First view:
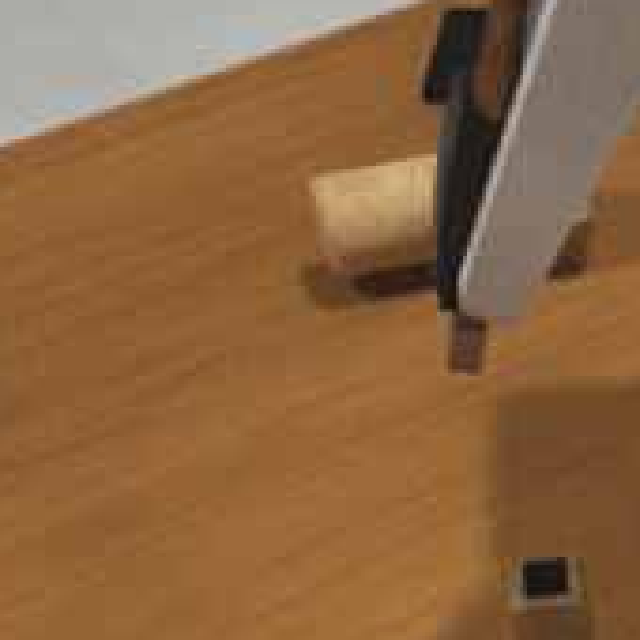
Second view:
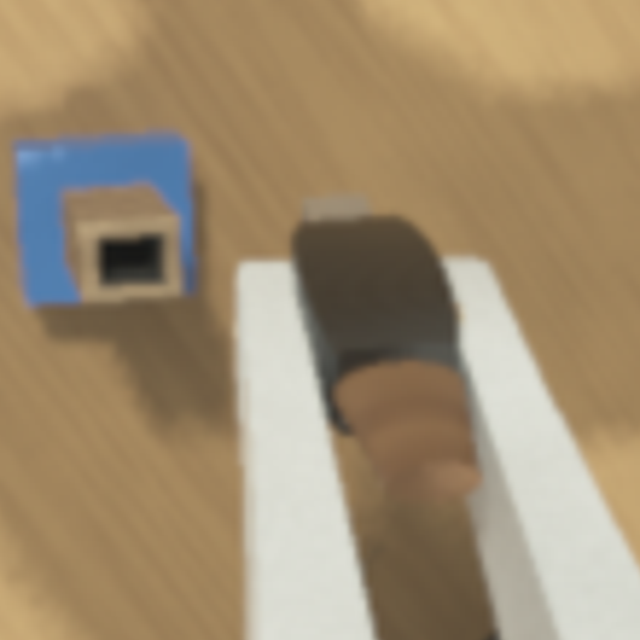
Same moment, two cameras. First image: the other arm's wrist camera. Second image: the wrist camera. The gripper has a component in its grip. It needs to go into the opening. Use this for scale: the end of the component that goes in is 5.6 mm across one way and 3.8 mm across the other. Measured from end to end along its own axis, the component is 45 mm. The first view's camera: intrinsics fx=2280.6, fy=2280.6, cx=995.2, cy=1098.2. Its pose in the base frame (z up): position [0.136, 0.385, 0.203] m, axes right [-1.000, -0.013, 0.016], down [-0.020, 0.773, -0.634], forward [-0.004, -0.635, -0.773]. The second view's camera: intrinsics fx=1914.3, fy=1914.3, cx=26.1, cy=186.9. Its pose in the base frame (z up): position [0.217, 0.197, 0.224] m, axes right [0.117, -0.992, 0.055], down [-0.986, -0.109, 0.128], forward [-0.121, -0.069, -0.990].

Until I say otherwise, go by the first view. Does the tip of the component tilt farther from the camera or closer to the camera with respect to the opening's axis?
Farther
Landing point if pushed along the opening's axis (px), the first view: (488, 496)
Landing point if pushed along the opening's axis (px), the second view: (293, 187)
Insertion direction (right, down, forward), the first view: [-0.02, 0.63, 0.77]
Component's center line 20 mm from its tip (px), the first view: (483, 201)
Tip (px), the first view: (462, 358)

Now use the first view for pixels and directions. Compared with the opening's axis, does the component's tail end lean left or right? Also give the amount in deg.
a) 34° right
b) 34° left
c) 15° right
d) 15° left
c
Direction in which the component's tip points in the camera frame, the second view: [0.00, -0.39, 0.92]

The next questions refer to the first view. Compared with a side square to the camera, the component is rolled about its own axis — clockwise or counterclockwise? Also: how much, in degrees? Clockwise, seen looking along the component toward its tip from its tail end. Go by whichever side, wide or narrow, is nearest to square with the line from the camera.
Can't tell exactly from this view: somewhere between 16° clockwise and 13° counterclockwise. I'd look again from closer, or from another side.
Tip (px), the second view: (333, 214)
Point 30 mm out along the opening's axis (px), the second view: (170, 319)
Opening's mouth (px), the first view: (546, 577)
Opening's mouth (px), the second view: (131, 260)
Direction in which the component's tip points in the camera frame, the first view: [-0.29, 0.59, 0.75]

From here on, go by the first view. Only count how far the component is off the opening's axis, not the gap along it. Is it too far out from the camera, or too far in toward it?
Too far out from the camera, 17 mm.
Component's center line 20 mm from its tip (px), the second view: (371, 315)
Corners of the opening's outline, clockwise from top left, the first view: (524, 562), (564, 558), (567, 593), (526, 596)
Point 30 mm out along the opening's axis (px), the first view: (506, 345)

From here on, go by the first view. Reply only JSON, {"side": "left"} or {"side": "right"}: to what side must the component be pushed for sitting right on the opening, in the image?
{"side": "right"}

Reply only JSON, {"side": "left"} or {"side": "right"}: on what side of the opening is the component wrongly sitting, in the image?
{"side": "left"}
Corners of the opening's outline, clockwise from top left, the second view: (98, 239), (162, 235), (164, 280), (101, 285)

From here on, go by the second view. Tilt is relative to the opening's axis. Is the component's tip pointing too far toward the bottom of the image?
No
